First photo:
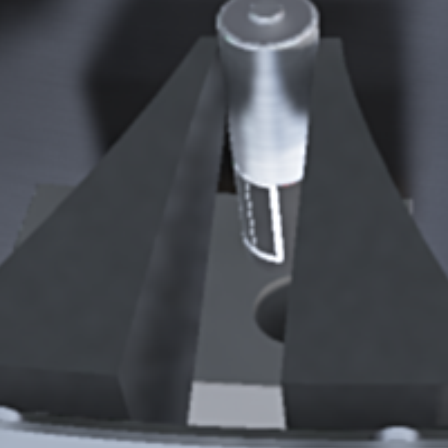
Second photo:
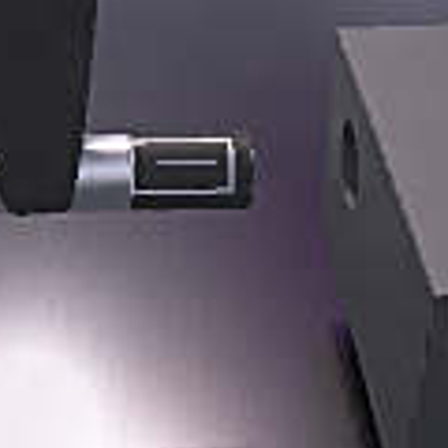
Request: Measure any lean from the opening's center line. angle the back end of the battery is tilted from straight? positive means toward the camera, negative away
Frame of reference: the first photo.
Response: +2°

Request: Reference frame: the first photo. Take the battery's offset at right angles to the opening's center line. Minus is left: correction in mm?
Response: 1.2 mm

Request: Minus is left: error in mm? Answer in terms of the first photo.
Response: -1.2 mm
